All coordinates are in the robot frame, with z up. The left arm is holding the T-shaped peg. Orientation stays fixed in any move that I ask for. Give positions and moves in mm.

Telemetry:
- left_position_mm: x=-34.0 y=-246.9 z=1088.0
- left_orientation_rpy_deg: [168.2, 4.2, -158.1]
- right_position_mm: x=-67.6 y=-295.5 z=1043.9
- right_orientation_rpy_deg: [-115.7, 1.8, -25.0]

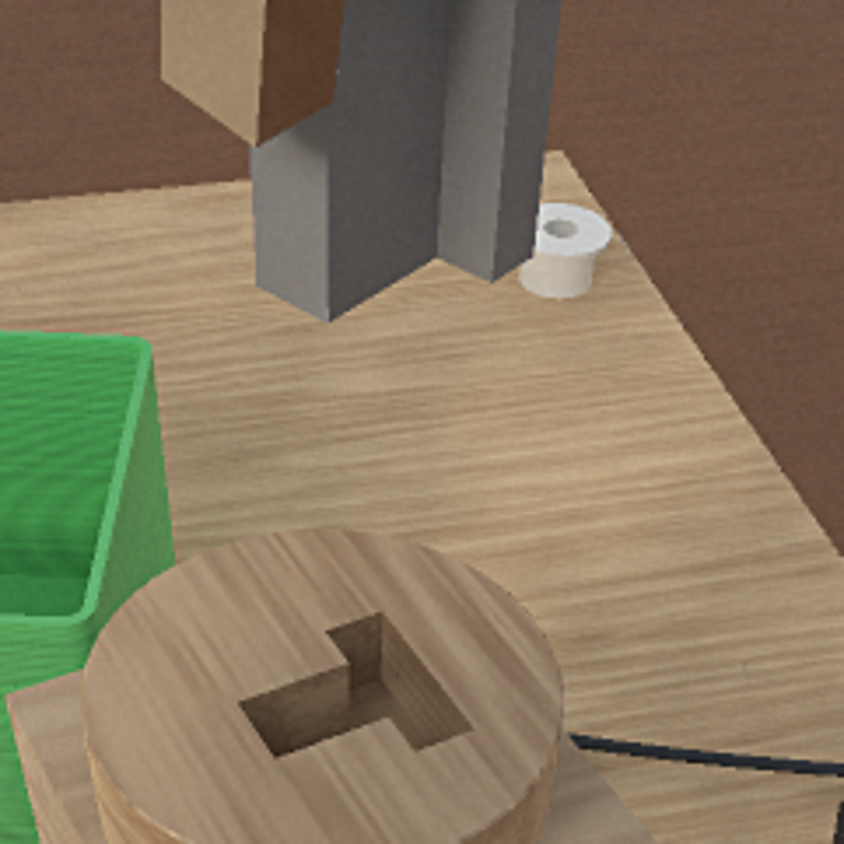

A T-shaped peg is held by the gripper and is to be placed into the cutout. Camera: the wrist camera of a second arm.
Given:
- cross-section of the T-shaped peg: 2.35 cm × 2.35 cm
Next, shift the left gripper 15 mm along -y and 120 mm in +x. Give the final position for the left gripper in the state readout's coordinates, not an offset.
x=86.0 y=-261.9 z=1088.0
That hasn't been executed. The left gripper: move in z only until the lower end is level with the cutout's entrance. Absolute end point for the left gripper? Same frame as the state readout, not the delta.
x=-34.0 y=-246.9 z=1026.6
